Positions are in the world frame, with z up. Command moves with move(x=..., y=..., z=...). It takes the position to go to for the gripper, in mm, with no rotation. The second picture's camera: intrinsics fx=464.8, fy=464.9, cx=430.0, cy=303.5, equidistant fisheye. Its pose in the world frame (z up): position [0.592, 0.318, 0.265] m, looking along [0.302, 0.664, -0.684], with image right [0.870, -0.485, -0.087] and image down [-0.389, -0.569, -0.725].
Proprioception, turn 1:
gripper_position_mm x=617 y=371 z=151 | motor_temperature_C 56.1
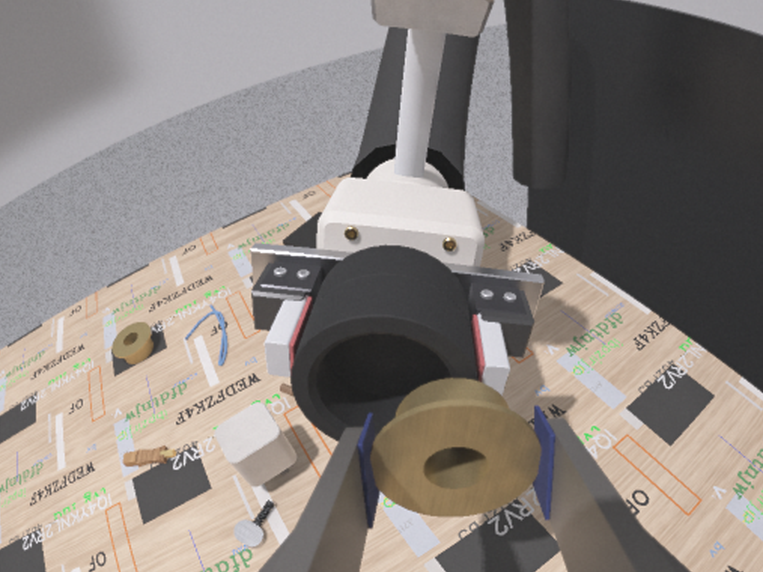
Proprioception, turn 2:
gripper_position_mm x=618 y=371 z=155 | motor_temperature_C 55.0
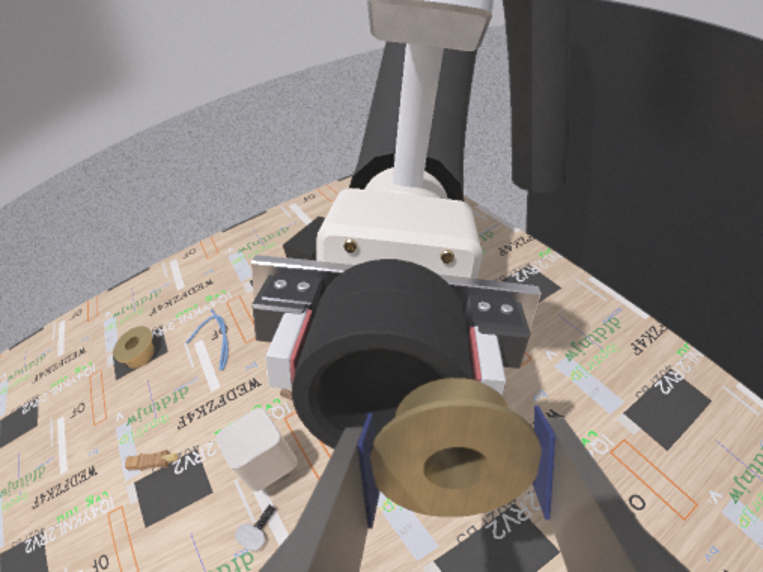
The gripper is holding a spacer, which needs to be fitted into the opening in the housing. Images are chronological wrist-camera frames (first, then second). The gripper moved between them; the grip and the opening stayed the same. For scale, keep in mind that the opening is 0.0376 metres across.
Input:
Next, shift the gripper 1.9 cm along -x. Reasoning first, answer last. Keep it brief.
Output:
Now at x=618 y=371 z=155
Move by x=-19 y=0 z=0
x: 618 - 19 = 599
y: 371 + 0 = 371
z: 155 + 0 = 155
Answer: move(x=599, y=371, z=155)

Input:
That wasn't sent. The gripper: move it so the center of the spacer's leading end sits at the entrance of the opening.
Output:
move(x=603, y=384, z=159)

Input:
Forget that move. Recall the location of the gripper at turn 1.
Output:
x=617 y=371 z=151
